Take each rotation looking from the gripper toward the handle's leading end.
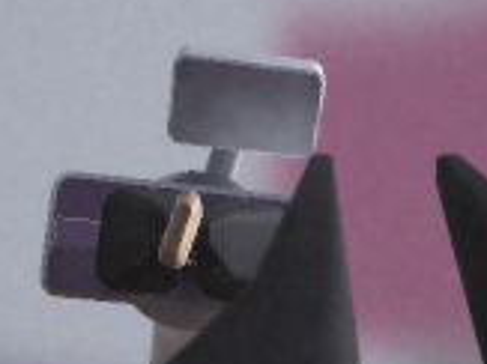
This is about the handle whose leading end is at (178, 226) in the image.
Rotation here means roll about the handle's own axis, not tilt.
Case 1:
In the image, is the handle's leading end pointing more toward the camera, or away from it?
Toward
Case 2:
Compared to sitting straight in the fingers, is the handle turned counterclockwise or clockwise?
Counterclockwise
